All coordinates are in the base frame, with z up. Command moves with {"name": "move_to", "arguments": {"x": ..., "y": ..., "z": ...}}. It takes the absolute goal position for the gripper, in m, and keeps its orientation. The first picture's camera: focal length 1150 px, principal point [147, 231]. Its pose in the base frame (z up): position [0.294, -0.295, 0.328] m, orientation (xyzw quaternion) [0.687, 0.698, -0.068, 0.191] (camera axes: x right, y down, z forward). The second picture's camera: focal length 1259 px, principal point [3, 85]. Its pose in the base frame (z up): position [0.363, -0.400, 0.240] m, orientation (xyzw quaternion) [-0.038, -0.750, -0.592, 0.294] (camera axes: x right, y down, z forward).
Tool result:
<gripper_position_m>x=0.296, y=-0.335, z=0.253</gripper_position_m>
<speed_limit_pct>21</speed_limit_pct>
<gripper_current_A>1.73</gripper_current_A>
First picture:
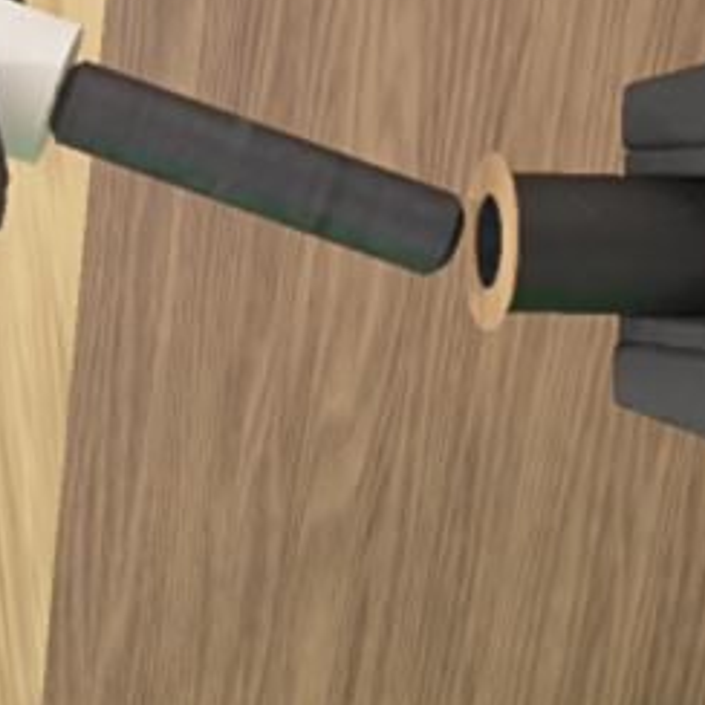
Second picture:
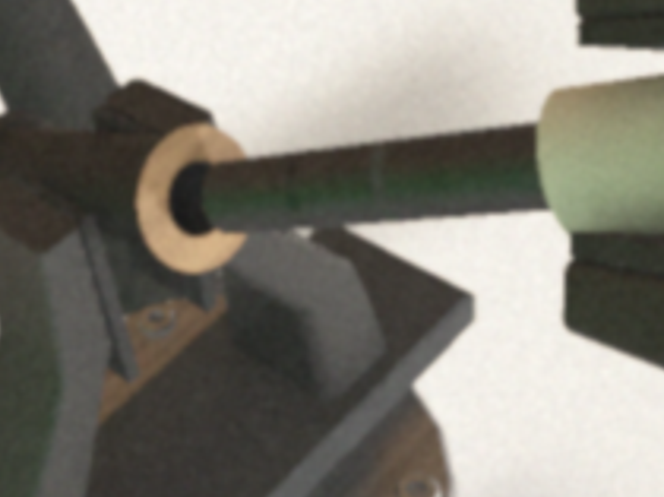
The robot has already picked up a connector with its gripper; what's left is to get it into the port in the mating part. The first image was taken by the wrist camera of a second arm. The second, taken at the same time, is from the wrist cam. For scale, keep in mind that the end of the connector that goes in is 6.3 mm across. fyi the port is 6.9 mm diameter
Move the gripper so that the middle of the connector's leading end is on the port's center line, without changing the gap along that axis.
{"name": "move_to", "arguments": {"x": 0.296, "y": -0.335, "z": 0.253}}
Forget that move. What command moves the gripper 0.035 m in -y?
{"name": "move_to", "arguments": {"x": 0.296, "y": -0.370, "z": 0.253}}
